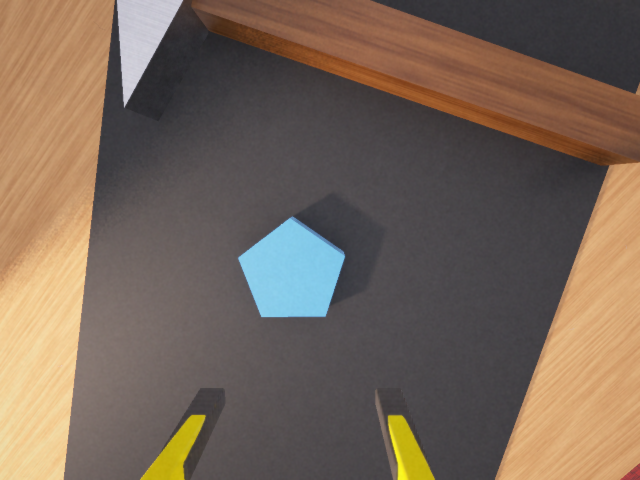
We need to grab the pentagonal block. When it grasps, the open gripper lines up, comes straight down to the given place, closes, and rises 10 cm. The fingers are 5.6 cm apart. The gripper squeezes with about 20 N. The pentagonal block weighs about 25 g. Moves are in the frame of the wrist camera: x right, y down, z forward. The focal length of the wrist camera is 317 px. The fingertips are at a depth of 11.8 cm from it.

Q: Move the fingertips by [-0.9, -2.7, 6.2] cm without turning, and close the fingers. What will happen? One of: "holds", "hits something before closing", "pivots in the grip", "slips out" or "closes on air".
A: holds

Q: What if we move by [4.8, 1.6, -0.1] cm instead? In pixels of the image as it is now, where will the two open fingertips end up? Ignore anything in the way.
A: [354, 439] and [505, 439]

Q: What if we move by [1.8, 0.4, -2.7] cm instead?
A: [259, 454] and [453, 455]

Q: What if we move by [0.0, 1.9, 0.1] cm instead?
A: [226, 444] and [374, 445]

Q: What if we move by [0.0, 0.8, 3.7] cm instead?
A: [247, 374] and [362, 374]

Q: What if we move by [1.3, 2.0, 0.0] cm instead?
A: [259, 449] and [409, 450]

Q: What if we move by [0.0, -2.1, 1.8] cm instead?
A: [237, 327] and [368, 326]

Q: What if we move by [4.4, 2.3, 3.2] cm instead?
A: [337, 409] and [455, 410]
